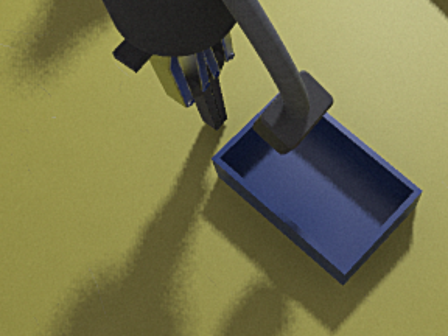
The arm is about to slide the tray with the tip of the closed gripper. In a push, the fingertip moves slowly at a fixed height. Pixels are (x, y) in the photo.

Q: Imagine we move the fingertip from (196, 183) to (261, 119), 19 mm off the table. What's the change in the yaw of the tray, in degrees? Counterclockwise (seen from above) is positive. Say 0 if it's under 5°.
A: -31
